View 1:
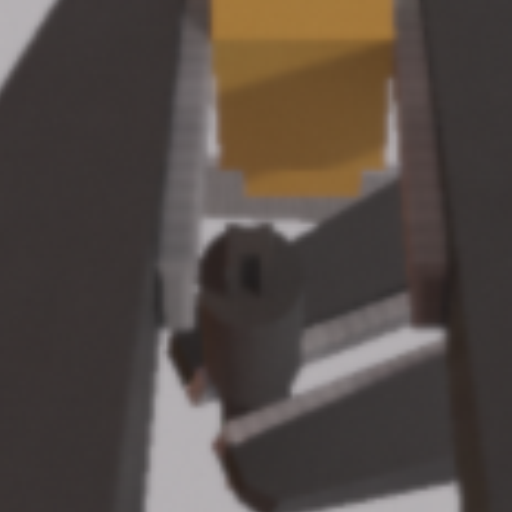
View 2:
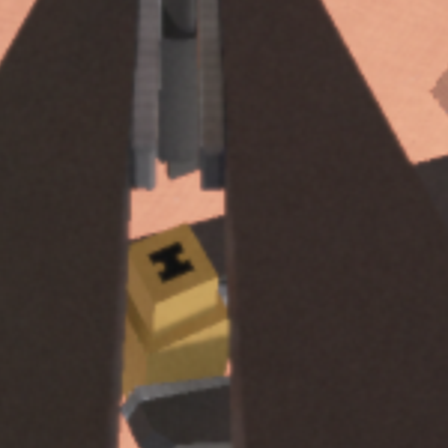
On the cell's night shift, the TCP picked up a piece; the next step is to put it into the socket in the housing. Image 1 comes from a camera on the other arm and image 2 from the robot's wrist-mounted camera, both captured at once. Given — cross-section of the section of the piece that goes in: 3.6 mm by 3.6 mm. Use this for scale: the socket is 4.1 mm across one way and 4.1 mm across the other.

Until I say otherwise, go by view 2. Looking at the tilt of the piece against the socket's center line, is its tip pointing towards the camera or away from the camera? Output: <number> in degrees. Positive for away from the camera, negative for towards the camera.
1
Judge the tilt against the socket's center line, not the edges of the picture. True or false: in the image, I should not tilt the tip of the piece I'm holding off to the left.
False
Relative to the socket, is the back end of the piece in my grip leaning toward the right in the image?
No
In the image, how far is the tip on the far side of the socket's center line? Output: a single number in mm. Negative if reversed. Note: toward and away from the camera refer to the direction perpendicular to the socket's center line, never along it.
4.5
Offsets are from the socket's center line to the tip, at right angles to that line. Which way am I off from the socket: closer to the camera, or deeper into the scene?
Deeper into the scene.
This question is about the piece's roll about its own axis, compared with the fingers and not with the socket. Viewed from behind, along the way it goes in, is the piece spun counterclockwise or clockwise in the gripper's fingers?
counterclockwise
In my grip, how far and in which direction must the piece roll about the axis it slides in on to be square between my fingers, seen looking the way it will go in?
25° clockwise
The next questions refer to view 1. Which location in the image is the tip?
(249, 245)
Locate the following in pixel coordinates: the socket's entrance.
(302, 143)
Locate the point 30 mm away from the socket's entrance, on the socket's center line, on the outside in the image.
(302, 315)
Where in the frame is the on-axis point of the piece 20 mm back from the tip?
(252, 342)
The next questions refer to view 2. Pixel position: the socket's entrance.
(171, 262)
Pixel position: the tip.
(177, 164)
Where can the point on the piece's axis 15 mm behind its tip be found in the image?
(178, 75)
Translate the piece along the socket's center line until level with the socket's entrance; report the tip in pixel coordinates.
(173, 227)
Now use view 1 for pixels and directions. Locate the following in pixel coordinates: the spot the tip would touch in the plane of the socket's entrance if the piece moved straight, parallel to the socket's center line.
(246, 173)
